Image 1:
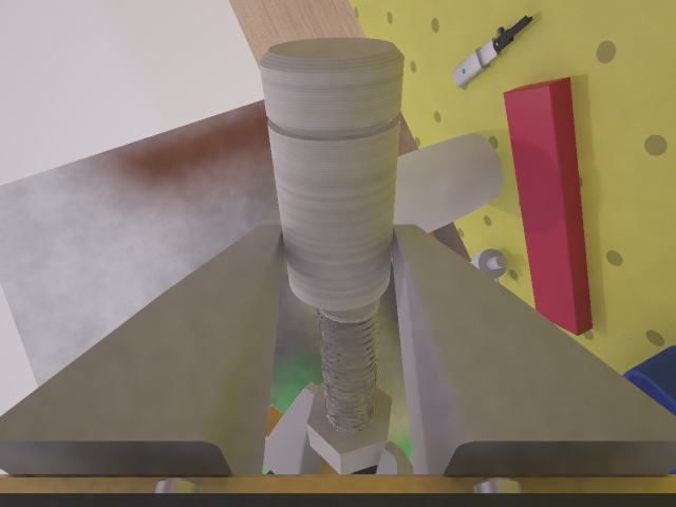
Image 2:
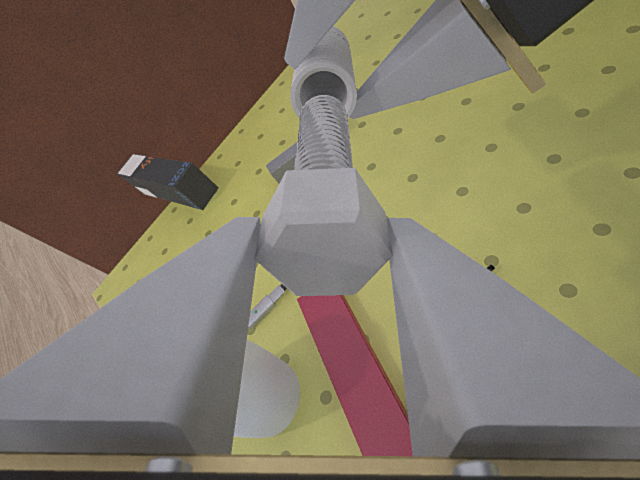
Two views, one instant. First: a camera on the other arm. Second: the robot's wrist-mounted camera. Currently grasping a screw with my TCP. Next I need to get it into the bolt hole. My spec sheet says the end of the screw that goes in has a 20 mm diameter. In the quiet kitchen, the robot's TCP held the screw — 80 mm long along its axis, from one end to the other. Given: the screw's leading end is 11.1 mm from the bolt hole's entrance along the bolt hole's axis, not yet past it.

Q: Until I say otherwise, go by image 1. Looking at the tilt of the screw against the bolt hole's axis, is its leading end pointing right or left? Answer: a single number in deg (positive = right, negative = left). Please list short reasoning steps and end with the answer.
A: Leading end at (348, 297)
50 mm back along its center line: (350, 393)
If it were straight, that would be at (349, 393)
The difference has a component of 0.2 px right
At about 2.61 px/mm, that's 0.2 / 2.61 = 0.1 mm
Its rear end leans asin(0.1 / 50) = 0° that way
So: 0

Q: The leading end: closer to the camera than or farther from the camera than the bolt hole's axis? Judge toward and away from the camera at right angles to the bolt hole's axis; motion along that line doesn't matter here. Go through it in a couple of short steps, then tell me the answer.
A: Image 1: leading end at (348, 297), bolt hole at (339, 275)
Image 2: leading end at (323, 117), bolt hole at (323, 97)
Let g be the gap along the axis, d the offset away from image 1's camera, and s the offset to the right in image 1
s ≈ 2.4 mm
In image 1 it looks 6.9 mm out along the axis: 0.77 g - 0.64 d + 0.01 s = 6.9
In image 2 it looks 7.6 mm out along the axis: 0.39 g + 0.7 d + 0.6 s = 7.6
Solving: g = 11.1 mm, d = 2.6 mm
So: Farther
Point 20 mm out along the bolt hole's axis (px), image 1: (341, 324)
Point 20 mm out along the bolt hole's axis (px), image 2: (323, 119)
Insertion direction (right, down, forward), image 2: [0.01, -0.70, 0.71]
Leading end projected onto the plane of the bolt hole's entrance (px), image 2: (323, 105)
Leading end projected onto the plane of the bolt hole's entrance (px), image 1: (347, 269)
